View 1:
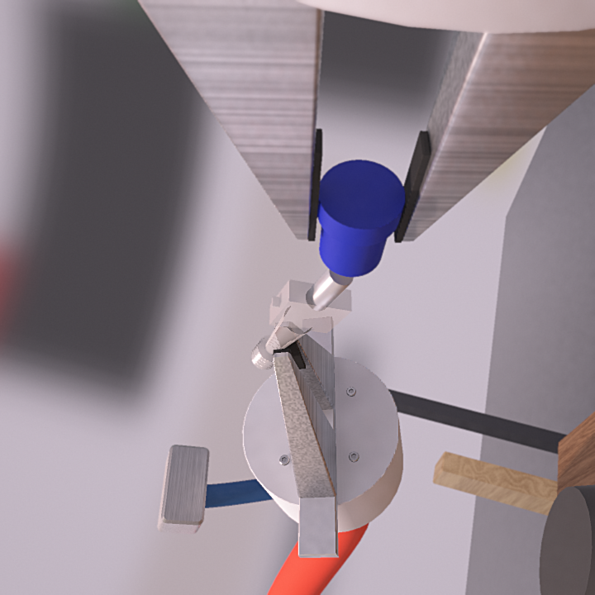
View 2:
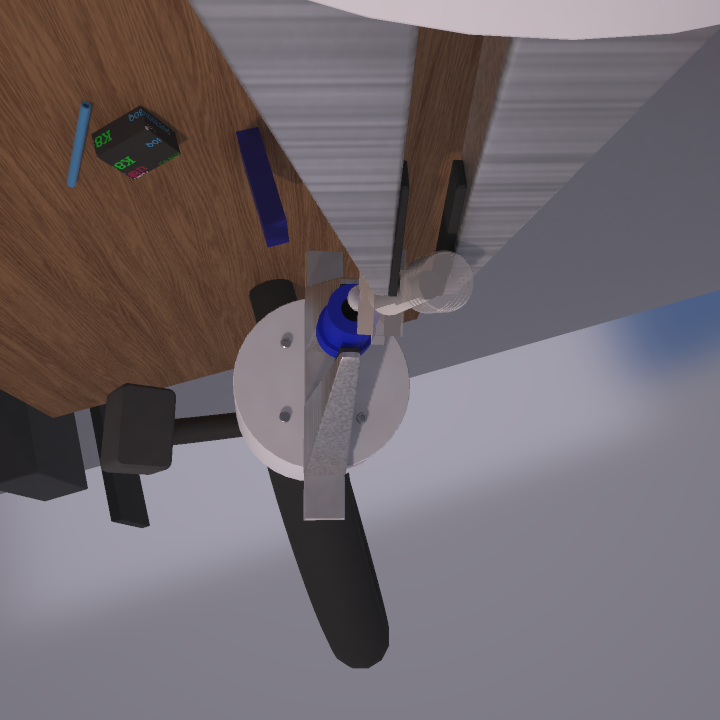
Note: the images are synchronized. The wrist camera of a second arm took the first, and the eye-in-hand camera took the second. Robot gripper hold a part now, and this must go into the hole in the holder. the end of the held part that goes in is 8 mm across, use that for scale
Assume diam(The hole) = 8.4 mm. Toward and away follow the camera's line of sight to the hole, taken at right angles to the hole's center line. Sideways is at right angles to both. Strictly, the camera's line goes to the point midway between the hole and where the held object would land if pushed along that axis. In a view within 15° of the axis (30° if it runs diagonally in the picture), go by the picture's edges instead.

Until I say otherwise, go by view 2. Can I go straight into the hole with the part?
No. Swing the part's back end 9.1 degrees to the left and 16.3 degrees away from the viewer, pivoting on its tip. Move the part 1.2 mm away from the viewer. Then guide it straight in.
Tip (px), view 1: (341, 273)
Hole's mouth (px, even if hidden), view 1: (350, 249)
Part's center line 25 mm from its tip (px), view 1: (310, 306)
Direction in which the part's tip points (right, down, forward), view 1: [0.34, -0.40, -0.85]
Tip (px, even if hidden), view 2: (360, 298)
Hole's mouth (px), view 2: (354, 308)
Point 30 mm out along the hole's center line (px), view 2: (370, 271)
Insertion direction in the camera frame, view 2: [-0.16, 0.27, 0.95]
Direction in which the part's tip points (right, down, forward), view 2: [-0.20, -0.05, 0.98]
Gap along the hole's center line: 12.7 mm
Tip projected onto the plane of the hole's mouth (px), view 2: (354, 312)
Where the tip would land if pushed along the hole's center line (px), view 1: (345, 249)
